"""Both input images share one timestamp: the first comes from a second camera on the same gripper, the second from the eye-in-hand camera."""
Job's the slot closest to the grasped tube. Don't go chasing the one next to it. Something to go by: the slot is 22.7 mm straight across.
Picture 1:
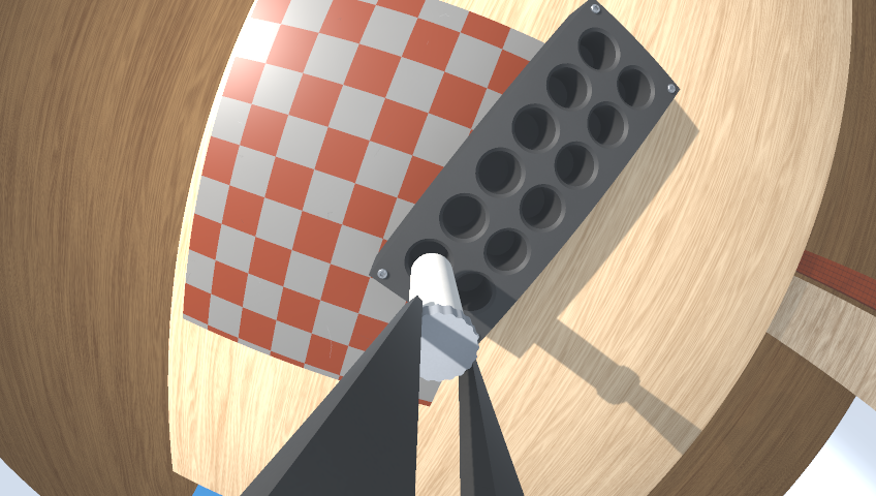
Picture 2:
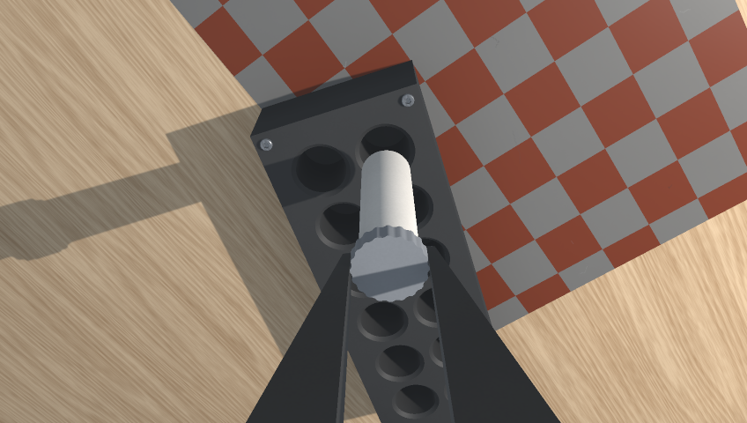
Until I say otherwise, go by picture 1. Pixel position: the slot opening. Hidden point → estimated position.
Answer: [429, 262]

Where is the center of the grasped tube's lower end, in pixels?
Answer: [431, 272]

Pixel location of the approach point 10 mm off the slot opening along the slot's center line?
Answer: [429, 268]

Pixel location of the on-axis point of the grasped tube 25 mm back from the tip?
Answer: [433, 292]

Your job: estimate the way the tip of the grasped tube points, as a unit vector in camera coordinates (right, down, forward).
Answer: [-0.05, -0.28, 0.96]

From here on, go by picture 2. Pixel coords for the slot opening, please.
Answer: [385, 152]

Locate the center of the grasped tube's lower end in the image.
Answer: [385, 171]

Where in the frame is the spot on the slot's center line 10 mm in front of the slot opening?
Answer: [385, 161]

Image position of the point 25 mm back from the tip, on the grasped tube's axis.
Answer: [387, 200]

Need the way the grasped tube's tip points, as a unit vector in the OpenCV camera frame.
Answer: [0.00, -0.49, 0.87]

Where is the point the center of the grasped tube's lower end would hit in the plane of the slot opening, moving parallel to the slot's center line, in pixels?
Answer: [385, 154]

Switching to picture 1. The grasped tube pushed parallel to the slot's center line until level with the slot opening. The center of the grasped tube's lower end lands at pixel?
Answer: [430, 261]

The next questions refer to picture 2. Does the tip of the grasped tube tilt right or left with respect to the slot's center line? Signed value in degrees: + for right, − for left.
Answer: 0

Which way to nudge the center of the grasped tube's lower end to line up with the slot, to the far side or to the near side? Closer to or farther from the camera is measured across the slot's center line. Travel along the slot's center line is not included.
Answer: near side

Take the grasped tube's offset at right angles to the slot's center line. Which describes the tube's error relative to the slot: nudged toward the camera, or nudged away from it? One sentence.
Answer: It's nudged away from the camera.

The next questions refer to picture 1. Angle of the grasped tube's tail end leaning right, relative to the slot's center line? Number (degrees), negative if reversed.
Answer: 0
